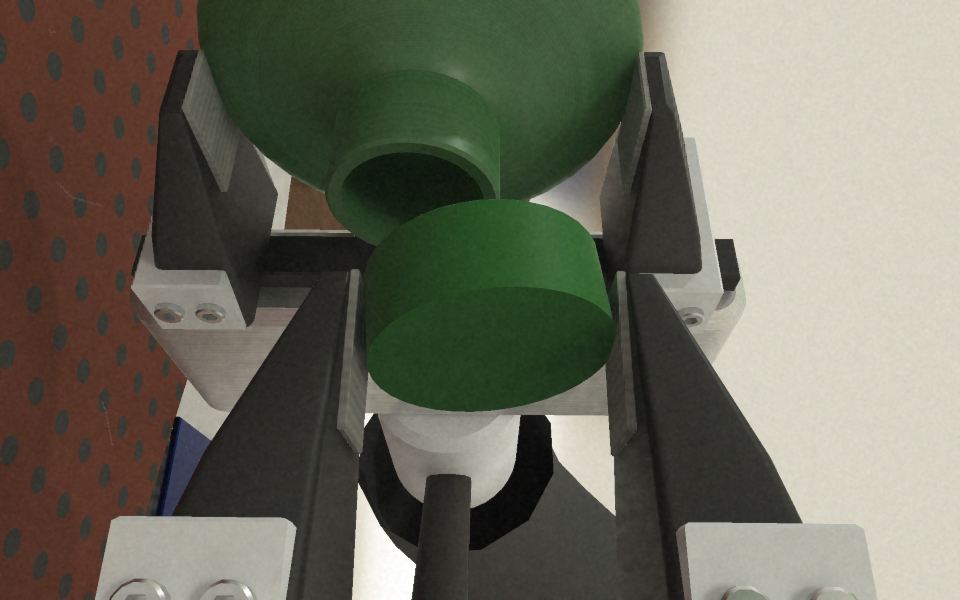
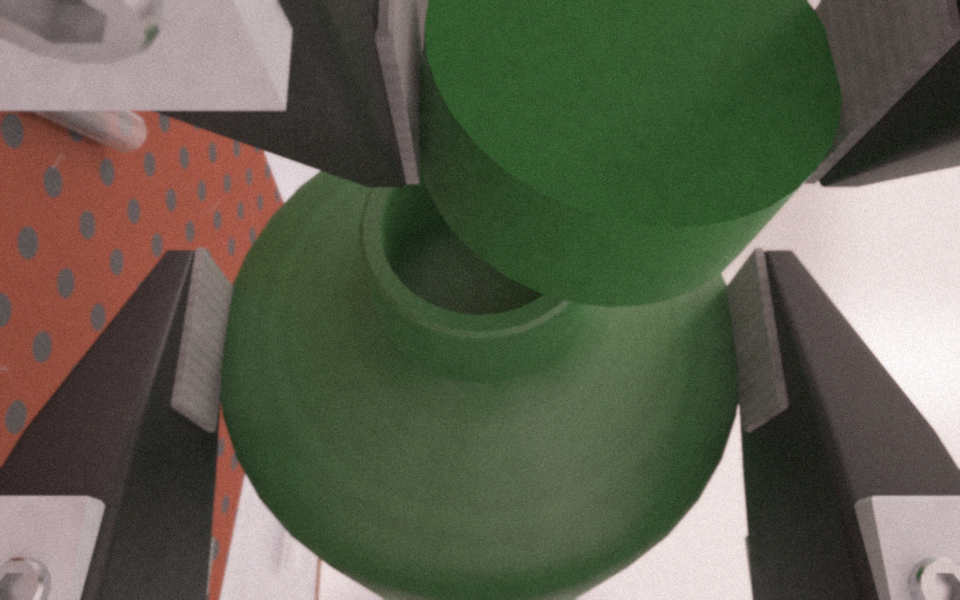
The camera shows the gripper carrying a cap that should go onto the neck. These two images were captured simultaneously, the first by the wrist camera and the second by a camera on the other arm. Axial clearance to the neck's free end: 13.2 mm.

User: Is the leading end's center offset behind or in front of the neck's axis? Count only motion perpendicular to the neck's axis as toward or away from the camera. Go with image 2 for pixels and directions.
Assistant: behind
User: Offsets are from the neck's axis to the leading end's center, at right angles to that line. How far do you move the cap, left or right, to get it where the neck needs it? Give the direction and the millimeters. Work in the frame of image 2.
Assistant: 10.4 mm left
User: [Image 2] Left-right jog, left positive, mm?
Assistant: 10.4 mm
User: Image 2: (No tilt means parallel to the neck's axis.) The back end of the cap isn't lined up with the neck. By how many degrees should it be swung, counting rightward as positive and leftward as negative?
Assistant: -7°
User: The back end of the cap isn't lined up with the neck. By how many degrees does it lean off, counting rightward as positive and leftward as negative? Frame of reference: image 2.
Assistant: +7°
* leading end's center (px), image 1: (481, 274)
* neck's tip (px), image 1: (412, 203)
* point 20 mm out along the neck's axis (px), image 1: (403, 316)
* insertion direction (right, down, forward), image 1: [0.01, -0.84, 0.55]
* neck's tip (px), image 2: (479, 224)
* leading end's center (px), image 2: (593, 148)
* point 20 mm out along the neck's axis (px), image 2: (479, 101)
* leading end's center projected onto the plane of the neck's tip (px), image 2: (576, 222)
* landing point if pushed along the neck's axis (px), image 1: (482, 202)
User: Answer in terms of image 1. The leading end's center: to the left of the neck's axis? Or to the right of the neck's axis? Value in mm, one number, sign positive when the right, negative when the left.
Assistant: 10.5
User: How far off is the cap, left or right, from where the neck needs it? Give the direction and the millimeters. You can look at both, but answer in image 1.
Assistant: 10.5 mm right
